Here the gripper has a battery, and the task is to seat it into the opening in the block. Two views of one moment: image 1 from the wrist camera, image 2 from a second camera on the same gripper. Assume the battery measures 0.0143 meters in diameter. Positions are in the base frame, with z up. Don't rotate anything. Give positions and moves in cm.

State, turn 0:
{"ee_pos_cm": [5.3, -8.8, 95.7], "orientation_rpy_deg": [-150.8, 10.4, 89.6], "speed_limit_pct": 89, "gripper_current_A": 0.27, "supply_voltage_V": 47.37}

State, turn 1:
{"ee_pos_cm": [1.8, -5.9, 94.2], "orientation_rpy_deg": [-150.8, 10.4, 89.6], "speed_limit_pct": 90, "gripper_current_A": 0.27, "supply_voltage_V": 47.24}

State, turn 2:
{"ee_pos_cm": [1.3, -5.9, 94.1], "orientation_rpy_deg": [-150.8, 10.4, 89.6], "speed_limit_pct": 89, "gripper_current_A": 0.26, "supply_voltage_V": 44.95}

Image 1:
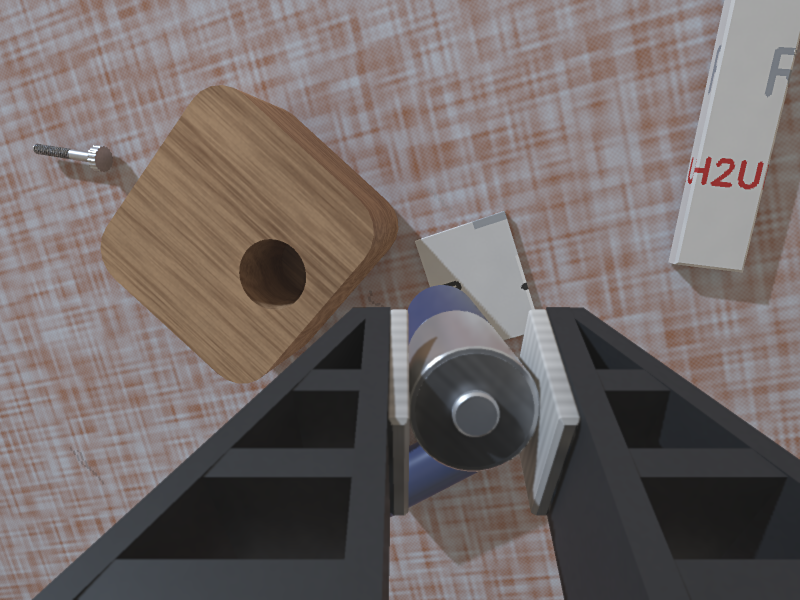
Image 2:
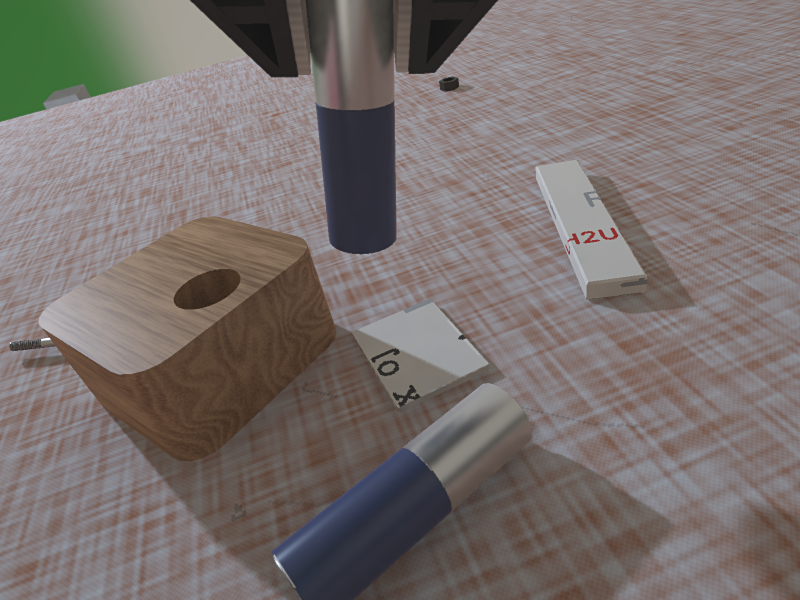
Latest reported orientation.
[-150.8, 10.4, 89.6]

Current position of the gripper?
[1.3, -5.9, 94.1]

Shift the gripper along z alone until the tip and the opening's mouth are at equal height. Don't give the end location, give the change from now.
[0.0, 0.0, -0.8]
